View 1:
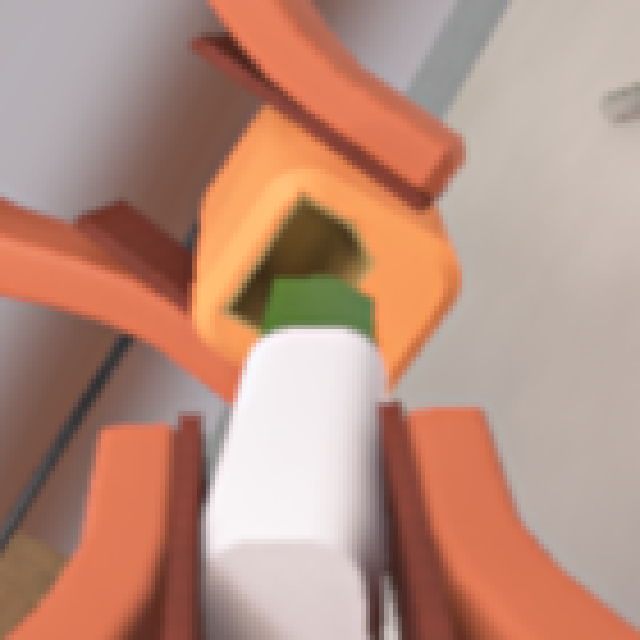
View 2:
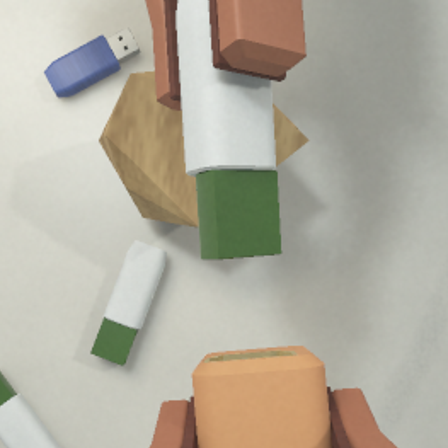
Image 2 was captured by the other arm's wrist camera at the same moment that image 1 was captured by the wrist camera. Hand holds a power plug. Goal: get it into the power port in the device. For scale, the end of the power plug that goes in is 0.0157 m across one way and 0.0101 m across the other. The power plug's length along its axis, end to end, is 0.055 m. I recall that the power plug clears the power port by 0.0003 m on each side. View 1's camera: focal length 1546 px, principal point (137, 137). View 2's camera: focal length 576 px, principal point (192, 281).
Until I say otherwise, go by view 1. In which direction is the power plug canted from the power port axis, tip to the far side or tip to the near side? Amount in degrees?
2° to the far side

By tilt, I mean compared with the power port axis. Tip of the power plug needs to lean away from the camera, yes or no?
No

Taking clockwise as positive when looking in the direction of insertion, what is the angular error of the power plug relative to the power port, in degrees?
-36°

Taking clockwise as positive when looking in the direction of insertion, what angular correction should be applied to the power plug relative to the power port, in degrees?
36°

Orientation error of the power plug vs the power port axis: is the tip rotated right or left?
Right

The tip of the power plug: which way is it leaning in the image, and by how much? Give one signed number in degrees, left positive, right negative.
-6°

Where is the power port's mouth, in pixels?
(303, 278)

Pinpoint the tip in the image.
(329, 348)

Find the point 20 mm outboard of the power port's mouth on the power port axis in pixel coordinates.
(310, 346)

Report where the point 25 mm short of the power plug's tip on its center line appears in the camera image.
(313, 454)

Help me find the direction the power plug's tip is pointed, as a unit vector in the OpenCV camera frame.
[0.17, -0.24, 0.96]

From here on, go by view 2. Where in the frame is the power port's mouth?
(250, 355)

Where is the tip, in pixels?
(236, 257)

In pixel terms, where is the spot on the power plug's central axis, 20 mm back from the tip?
(230, 159)

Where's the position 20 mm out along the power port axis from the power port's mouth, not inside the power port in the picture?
(240, 257)

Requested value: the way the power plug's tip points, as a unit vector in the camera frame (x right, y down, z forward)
[0.06, 1.00, 0.06]

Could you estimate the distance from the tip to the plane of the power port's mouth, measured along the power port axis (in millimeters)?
20.1

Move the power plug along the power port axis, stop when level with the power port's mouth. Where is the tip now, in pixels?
(245, 355)

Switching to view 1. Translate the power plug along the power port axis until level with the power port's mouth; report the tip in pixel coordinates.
(320, 279)

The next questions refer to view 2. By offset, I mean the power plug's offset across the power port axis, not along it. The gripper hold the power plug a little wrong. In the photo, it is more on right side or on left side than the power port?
Left side

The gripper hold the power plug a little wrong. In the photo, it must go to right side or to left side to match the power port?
Right side

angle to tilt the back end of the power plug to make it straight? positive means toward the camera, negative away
-6°

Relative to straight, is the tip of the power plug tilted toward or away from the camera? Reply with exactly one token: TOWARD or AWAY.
AWAY
